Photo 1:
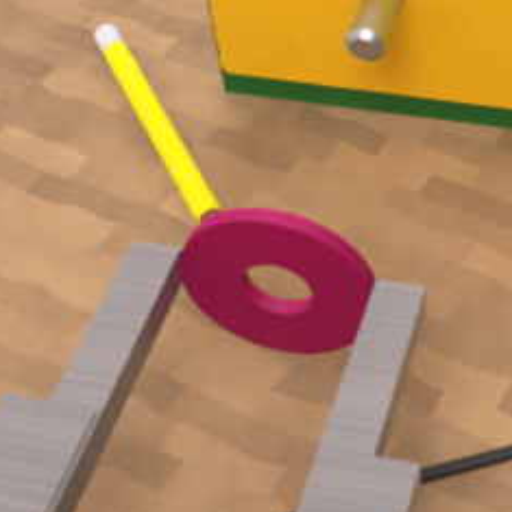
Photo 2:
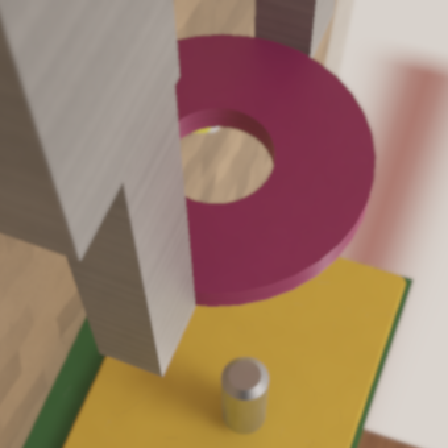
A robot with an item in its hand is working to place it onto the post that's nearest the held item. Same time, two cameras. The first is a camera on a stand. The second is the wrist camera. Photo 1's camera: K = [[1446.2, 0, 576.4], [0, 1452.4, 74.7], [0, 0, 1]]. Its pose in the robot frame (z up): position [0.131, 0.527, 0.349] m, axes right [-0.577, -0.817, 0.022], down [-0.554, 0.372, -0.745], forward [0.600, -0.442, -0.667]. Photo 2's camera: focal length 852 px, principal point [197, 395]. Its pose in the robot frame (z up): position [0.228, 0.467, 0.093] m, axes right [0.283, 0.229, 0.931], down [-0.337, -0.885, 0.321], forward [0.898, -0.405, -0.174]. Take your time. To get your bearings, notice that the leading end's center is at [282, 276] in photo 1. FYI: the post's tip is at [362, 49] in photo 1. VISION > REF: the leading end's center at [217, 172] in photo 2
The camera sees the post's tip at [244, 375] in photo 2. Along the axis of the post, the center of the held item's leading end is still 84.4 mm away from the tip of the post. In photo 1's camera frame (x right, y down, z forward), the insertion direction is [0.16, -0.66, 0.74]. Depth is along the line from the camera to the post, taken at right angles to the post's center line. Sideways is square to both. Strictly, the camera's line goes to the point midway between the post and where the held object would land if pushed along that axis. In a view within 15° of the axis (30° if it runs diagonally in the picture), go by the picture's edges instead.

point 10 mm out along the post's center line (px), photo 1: [353, 71]
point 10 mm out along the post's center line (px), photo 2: [245, 359]
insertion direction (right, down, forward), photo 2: [0.04, 0.38, 0.92]
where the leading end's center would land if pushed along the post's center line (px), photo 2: [224, 373]
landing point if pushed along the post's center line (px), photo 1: [368, 63]
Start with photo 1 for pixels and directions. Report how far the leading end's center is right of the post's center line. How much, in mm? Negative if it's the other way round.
3
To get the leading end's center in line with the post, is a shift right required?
no
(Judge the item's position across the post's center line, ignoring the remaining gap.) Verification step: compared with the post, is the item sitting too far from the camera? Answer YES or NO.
YES
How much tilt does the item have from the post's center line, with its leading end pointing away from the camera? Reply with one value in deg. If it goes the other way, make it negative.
0
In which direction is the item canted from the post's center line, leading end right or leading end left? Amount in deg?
0°
